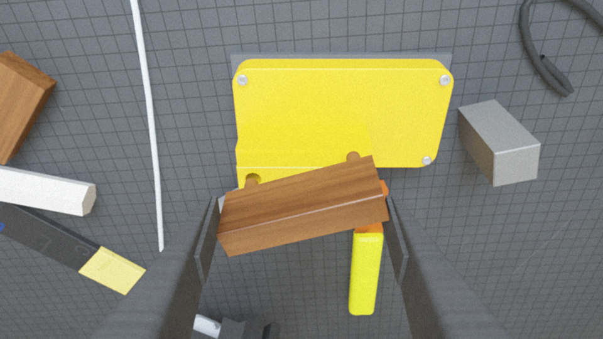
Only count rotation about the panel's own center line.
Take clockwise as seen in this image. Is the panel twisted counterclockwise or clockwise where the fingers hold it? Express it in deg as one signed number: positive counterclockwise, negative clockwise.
18
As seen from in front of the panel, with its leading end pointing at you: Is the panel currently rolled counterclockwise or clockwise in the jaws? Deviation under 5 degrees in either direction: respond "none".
clockwise
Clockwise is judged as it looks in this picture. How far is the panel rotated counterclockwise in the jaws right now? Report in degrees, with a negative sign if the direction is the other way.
18
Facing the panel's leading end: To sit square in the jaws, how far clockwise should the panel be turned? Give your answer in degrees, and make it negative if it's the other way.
-18
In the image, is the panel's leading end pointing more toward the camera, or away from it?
away
